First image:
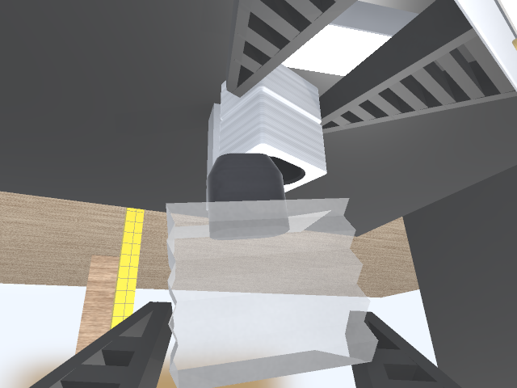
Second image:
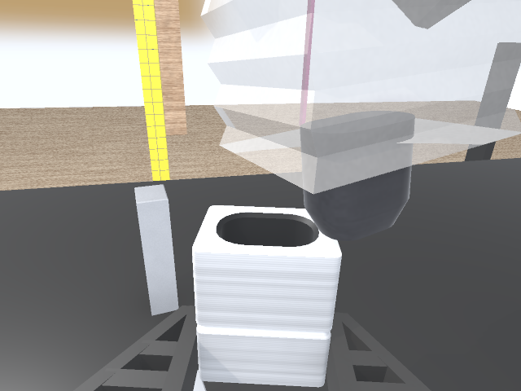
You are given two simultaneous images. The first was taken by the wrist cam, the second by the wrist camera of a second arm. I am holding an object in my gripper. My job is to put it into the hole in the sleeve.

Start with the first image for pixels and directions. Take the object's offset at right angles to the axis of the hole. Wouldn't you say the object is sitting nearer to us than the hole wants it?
Yes

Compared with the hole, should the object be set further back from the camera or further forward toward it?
Further back

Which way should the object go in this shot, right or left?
It should go right.

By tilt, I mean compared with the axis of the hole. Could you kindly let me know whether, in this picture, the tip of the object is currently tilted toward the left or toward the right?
The tip is tilted toward the left.

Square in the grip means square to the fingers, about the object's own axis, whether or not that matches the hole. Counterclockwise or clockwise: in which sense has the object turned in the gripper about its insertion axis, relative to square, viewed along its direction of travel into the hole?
Clockwise

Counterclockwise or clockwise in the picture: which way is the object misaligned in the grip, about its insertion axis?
clockwise

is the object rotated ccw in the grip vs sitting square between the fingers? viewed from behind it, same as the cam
no

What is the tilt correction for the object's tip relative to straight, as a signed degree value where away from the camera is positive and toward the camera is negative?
+5°

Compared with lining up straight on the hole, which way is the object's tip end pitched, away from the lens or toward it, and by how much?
Toward the lens, 5°

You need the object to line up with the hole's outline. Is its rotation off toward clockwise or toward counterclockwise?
It's off toward counterclockwise.

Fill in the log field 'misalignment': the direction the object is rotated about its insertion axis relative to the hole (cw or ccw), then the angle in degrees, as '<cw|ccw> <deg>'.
ccw 28
